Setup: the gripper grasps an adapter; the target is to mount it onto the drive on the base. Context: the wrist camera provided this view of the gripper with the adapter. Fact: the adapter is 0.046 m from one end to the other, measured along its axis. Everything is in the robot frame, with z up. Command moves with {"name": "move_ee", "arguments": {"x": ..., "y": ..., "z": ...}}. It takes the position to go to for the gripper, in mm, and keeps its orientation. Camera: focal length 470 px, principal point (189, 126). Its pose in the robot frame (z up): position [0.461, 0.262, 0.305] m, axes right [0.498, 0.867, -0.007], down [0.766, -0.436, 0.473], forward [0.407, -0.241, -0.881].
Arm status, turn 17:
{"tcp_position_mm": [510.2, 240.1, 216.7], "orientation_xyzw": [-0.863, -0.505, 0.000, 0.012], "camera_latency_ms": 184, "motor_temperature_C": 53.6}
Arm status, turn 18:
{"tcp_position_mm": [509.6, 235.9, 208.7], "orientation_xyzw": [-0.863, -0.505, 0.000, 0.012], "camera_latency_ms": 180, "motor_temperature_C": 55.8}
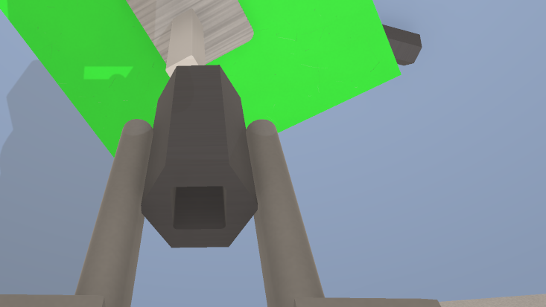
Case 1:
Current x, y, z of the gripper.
[509.6, 235.9, 208.7]
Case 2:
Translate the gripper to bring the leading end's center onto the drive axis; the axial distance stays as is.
{"name": "move_ee", "arguments": {"x": 508.5, "y": 232.3, "z": 208.7}}
